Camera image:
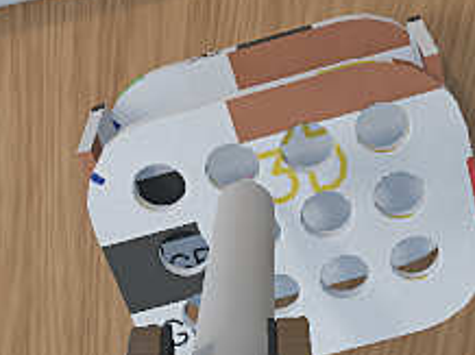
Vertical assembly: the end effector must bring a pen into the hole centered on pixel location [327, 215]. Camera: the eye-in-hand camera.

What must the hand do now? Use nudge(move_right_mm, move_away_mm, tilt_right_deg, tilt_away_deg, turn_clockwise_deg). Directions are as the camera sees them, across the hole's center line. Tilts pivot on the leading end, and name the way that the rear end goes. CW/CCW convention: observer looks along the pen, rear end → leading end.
nudge(15.3, 14.6, 1, 8, 0)

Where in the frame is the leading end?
(248, 178)

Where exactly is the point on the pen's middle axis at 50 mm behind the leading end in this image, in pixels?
(240, 275)

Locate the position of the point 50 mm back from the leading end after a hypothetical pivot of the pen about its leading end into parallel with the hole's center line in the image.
(250, 313)

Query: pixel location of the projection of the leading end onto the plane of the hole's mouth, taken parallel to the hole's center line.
(247, 158)
